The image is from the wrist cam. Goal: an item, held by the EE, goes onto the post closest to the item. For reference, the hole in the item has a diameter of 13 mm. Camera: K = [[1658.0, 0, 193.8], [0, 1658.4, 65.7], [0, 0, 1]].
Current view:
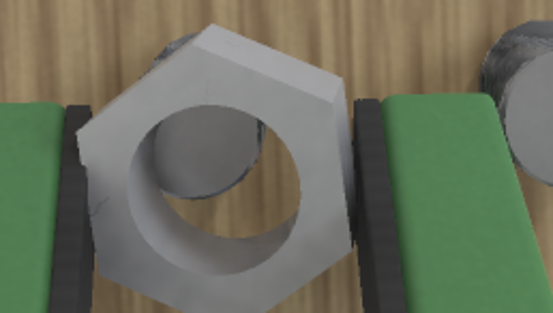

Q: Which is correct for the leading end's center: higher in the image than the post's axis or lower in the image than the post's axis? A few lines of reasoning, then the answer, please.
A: Leading end at (232,159), post at (190,131)
Gap along the axis ≈ 2.1 mm
Pushed straight on, it lands at (234,154)
Its miss has a component of 22.3 px toward the bottom of the picture
Scale that way ≈ 12.14 px/mm
Offset = 22.3 / 12.14 = 1.8 mm
Answer: lower
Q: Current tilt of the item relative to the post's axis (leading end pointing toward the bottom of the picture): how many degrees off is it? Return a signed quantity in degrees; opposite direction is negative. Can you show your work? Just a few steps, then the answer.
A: Leading end at (232,159)
10 mm back along its center line: (213,190)
If it were straight, that would be at (225,185)
The difference has a component of 4.8 px toward the bottom of the picture
At about 13.26 px/mm, that's 4.8 / 13.26 = 0.4 mm
Its back end leans asin(0.4 / 10) = 2° that way, so its leading end points toward the top of the picture
Answer: -2
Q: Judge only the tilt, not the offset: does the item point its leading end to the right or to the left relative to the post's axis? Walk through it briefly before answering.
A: Leading end at (232,159)
10 mm back along its center line: (213,190)
If it were straight, that would be at (225,185)
The difference has a component of 11.6 px to the left
At about 13.51 px/mm, that's 11.6 / 13.51 = 0.9 mm
Its back end leans asin(0.9 / 10) = 5° that way, so its leading end points to the right
Answer: right
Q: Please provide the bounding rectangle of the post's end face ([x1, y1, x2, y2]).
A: [120, 61, 261, 200]
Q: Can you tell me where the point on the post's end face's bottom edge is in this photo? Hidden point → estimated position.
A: (190,200)
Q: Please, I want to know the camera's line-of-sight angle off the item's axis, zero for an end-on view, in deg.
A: 16
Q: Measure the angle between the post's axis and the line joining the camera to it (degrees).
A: 11
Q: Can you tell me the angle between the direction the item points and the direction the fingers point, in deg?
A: 32
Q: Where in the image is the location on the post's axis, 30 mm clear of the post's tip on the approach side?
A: (152,216)
